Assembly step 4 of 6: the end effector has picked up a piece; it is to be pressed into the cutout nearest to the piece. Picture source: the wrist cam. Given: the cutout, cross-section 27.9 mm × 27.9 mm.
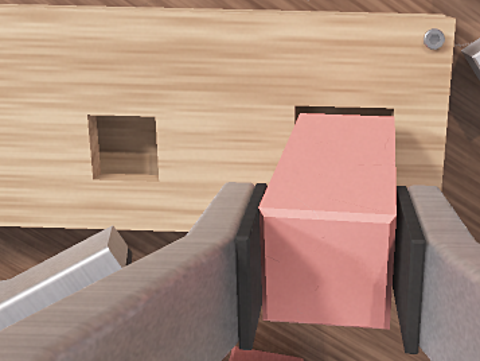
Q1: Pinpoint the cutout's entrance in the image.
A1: [342, 154]

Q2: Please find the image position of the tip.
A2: [346, 157]

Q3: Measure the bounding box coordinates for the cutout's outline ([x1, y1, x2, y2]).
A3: [293, 105, 394, 202]

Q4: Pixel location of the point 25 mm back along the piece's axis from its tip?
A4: [339, 195]

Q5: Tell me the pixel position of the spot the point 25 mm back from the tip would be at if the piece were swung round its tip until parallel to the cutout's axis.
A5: [348, 186]

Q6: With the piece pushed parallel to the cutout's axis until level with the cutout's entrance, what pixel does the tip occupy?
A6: [346, 154]

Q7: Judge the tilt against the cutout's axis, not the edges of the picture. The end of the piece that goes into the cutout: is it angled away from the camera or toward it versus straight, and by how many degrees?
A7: Toward the camera, 5.7°

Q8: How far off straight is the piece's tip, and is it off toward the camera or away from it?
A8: 5.7°, toward the camera

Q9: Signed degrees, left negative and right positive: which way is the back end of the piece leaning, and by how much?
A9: -5.2°

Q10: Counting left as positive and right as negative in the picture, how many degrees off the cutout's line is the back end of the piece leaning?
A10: 5.2°

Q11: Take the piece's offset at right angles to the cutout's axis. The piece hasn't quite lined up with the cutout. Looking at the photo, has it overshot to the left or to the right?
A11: It has overshot to the right.

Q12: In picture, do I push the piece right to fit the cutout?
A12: No
